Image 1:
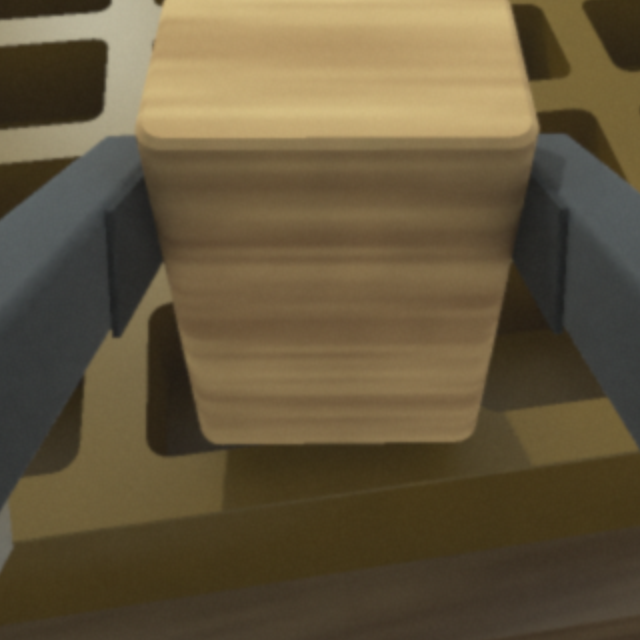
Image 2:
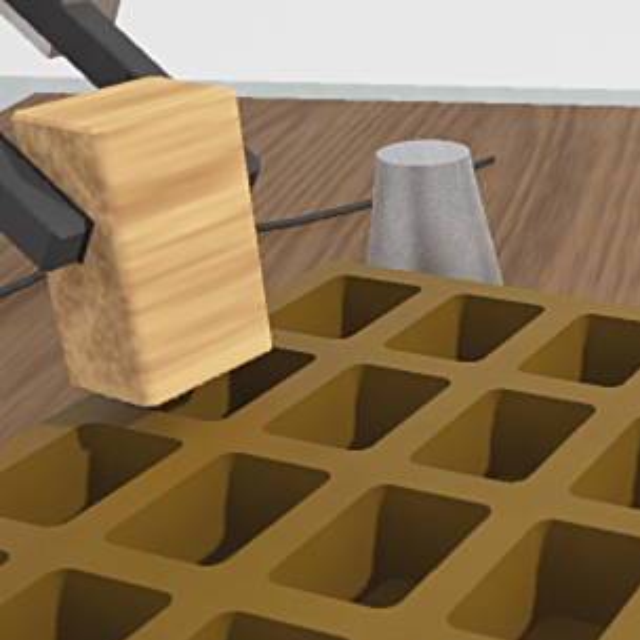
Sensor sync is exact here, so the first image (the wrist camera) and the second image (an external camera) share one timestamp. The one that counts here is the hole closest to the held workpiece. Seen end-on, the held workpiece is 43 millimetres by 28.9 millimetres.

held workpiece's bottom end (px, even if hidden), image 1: (338, 363)
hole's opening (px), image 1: (275, 361)
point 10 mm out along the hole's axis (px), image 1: (272, 328)
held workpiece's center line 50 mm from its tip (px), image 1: (338, 151)
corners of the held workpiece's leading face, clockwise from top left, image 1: (221, 296), (454, 294), (471, 438), (205, 441)
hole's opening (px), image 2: (223, 378)
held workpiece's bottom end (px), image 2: (174, 366)
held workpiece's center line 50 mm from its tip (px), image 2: (138, 169)
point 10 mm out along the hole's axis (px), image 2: (217, 342)
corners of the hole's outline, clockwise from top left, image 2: (117, 403), (228, 338), (322, 355), (218, 423)
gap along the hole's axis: 6.5 mm
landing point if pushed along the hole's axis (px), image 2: (179, 390)
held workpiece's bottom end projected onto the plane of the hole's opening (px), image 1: (338, 383)

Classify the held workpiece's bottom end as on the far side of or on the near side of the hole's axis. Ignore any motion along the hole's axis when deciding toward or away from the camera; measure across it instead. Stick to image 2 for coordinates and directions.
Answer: near side

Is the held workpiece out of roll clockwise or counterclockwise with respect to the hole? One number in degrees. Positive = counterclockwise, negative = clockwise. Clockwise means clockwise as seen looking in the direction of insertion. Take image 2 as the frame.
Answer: -7.6

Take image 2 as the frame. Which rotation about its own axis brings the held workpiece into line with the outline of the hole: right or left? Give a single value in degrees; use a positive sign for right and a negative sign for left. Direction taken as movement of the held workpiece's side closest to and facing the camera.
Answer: 7.6

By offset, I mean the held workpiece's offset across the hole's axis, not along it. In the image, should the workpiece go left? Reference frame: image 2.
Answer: No

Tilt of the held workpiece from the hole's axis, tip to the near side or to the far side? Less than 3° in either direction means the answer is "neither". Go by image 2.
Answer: neither

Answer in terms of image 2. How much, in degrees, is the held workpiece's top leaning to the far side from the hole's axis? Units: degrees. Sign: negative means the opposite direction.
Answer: 0.0

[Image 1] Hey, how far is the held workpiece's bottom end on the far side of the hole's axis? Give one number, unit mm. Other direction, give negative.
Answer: -5.2
